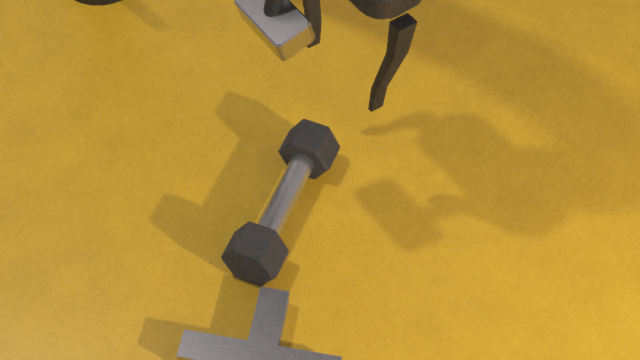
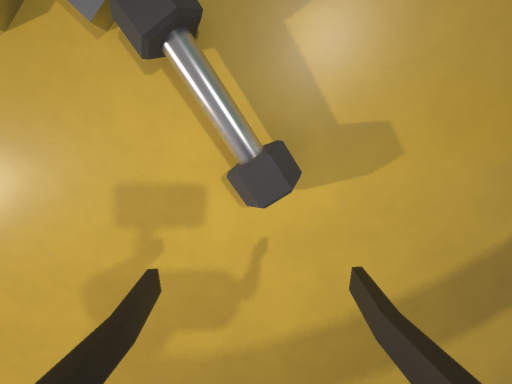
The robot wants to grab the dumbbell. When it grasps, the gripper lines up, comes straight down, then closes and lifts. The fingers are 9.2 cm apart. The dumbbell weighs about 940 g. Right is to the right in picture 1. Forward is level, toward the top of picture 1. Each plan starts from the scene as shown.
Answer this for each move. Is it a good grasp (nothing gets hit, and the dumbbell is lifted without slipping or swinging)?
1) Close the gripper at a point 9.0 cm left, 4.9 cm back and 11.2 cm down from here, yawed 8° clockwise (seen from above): No
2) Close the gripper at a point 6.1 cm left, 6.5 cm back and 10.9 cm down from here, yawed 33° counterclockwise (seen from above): Yes
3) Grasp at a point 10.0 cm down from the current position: No
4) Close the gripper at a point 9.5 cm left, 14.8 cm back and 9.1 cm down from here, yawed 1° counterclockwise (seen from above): No
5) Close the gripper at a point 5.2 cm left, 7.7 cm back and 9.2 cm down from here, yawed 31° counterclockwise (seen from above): No
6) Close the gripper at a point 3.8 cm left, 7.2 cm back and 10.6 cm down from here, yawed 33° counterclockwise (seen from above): Yes
